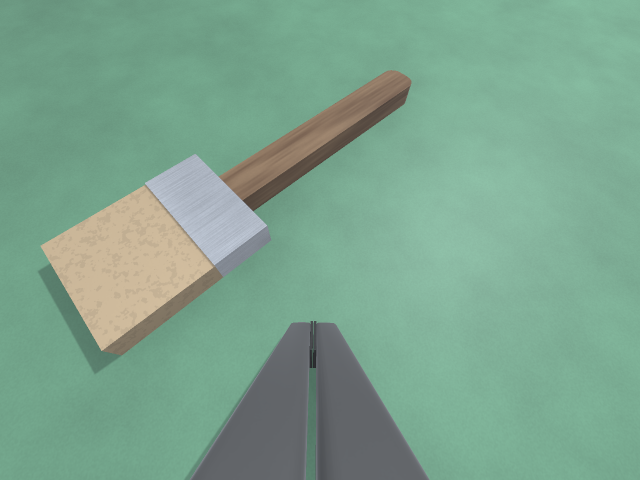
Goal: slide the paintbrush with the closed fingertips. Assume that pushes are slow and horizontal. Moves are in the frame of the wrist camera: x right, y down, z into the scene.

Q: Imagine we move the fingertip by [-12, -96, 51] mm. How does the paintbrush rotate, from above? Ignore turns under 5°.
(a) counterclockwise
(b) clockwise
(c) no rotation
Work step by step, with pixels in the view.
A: The push goes from [313, 329] to [293, 126].
In the view, it goes mostly up.
The center of mass is at [237, 193].
The push's line passes right of the center of mass.
Pushing up, right of the center of mass, turns it counterclockwise.
Answer: a
